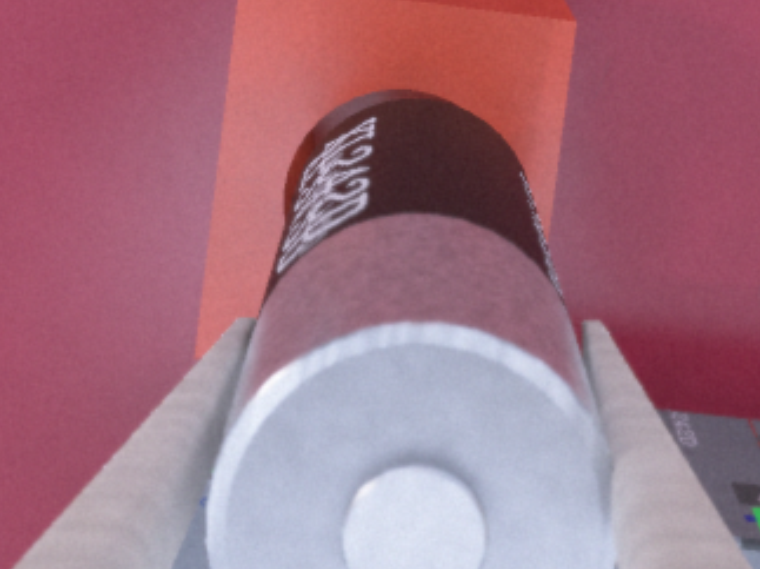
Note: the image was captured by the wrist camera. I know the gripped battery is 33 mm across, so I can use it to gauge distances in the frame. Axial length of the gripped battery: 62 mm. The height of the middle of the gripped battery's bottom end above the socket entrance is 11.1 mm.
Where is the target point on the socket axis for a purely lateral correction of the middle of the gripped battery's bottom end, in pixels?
(394, 234)
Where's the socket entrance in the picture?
(399, 204)
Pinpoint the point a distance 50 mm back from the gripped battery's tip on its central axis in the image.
(414, 443)
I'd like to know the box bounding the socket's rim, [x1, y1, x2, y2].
[283, 89, 515, 318]
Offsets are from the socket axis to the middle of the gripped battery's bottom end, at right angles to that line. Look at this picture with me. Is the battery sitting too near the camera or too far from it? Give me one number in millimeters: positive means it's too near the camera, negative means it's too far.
+2.9 mm
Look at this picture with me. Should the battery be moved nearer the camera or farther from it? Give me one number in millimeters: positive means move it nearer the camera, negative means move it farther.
-2.9 mm
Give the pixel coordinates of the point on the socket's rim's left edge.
(284, 188)
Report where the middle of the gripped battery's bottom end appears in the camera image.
(412, 216)
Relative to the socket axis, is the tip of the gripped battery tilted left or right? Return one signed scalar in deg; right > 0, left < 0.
-3
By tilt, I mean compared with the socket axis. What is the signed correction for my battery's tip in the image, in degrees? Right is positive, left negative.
3°
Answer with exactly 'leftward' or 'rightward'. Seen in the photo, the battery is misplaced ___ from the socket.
rightward
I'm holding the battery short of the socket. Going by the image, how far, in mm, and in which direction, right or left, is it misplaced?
2.1 mm, right
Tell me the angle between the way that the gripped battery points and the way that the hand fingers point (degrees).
4°
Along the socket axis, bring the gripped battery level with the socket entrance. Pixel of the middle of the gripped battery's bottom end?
(416, 187)
